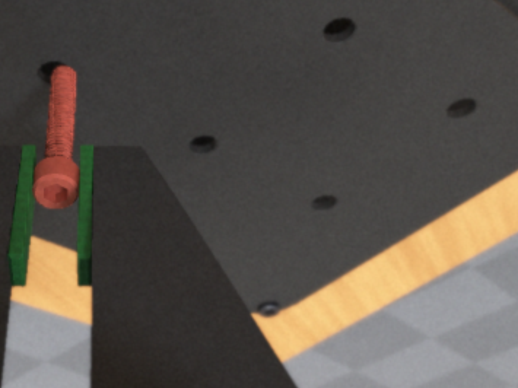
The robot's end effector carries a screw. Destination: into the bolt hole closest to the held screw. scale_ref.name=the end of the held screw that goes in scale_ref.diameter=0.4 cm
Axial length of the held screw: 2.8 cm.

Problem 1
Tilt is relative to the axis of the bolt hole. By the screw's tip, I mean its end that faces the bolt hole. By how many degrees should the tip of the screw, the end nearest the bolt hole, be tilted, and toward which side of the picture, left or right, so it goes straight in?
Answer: 3° to the left
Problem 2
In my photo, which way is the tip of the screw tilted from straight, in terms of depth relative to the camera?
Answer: Away from the camera
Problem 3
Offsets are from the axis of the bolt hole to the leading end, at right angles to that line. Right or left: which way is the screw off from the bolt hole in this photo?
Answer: It's off to the right.
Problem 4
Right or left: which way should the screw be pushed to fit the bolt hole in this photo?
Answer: It should be pushed to the left.
